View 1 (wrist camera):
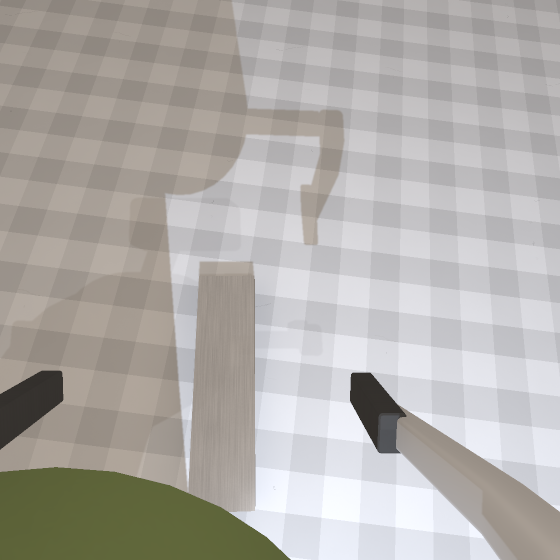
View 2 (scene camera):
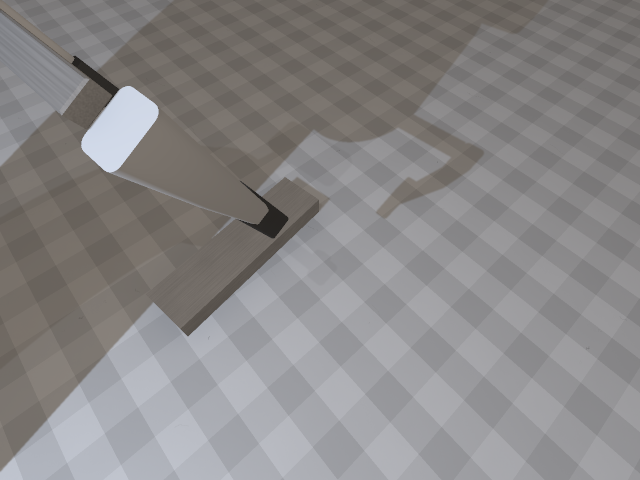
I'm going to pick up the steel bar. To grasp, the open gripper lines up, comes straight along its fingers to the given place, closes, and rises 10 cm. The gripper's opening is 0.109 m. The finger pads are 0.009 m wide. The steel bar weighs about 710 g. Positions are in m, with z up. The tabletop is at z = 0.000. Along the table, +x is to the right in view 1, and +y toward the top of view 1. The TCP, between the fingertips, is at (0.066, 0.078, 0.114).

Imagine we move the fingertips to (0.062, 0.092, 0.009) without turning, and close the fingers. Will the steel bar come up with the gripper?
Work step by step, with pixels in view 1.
Open fingertips: (139, 376) and (308, 377)
Their height above the table: 0.009 m
Way in: clear.
The fingers overlap it by 0.011 m from their tips.
Width at the pads: 0.037 m
Once gripped, the pads press on it head-on.
Weight: about 710 g
Center of mass: (225, 383)
The pads can hold that.
Answer: Yes
